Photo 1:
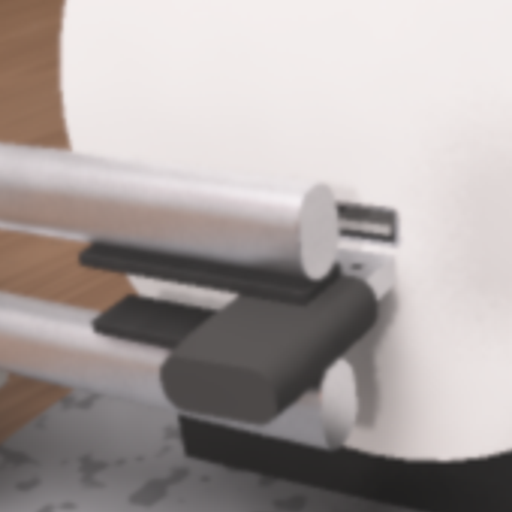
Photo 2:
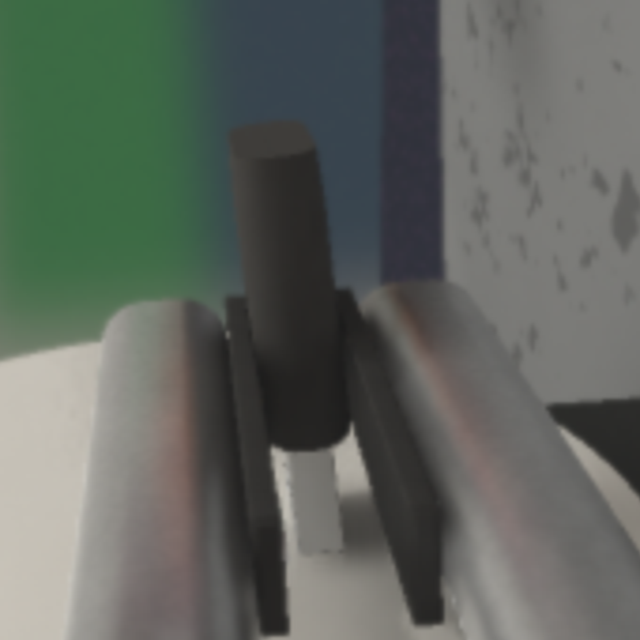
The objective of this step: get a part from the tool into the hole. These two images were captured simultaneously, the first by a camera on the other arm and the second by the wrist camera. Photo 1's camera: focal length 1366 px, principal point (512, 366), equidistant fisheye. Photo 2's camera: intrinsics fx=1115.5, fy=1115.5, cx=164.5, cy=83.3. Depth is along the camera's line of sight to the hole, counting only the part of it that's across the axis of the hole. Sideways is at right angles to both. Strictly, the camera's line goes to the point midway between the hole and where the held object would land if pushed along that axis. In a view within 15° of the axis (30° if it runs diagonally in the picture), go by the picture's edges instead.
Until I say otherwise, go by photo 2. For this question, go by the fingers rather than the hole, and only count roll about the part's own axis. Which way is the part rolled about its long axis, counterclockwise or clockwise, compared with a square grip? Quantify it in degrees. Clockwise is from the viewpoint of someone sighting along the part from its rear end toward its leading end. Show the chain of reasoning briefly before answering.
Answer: Across its leading end, its midline runs from (293, 523) to (336, 519)
Square in the fingers, that would run from (293, 523) to (336, 519)
So it's rolled about 0°
Answer: 0°

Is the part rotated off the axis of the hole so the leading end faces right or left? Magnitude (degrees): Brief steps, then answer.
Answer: Leading end at (314, 521)
30 mm back along its center line: (282, 241)
If it were straight, that would be at (297, 244)
The difference has a component of 14.6 px left
At about 10.24 px/mm, that's 14.6 / 10.24 = 1.4 mm
Its rear end leans asin(1.4 / 30) = 3° that way, so its leading end points right
Answer: right, 3°

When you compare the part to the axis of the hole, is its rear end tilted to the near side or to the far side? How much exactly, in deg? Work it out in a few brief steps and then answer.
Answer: If it were straight, the part would be seen about 57° from end-on
It's seen about 59° from end-on
Its rear end leans 59 - 57 = 2° to the far side, so its leading end points to the near side
Answer: far side, 2°
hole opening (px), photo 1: (357, 223)
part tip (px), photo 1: (359, 263)
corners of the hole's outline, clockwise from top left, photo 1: (319, 202), (394, 212), (397, 243), (322, 233)
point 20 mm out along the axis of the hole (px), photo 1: (287, 282)
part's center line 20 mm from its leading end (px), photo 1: (294, 321)
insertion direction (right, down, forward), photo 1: [0.38, -0.47, 0.79]
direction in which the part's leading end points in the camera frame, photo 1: [0.34, -0.44, 0.83]
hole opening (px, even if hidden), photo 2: (253, 529)
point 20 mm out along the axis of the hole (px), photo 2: (240, 348)
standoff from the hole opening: 0.5 mm
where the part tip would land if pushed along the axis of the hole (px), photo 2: (315, 525)
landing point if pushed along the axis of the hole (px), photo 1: (360, 262)

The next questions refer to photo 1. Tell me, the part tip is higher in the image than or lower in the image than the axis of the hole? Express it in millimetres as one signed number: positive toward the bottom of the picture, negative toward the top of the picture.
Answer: 4.6

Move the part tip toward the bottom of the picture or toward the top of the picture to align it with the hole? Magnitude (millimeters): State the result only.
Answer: up, 4.6 mm
